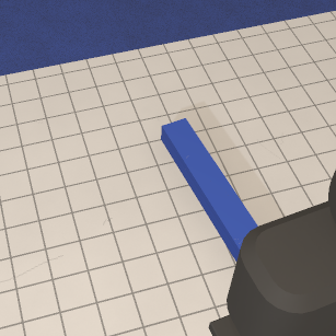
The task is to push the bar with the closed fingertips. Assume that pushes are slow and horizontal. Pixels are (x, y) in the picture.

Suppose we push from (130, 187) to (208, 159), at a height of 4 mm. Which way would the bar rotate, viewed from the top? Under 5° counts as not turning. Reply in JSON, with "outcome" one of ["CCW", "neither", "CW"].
{"outcome": "CW"}
